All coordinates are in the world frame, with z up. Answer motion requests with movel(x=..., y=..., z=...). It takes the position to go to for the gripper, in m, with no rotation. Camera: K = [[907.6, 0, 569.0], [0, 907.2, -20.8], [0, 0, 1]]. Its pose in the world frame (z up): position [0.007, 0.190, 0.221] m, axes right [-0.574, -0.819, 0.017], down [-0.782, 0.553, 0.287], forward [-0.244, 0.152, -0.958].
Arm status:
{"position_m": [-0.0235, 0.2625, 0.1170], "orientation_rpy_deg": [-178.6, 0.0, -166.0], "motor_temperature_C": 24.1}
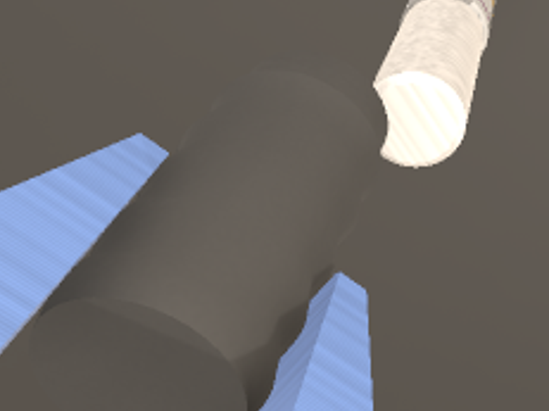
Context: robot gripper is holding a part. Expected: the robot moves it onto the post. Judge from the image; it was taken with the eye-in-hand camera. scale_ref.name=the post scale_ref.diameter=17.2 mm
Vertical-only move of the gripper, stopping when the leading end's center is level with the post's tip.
movel(x=-0.0235, y=0.2625, z=0.1129)
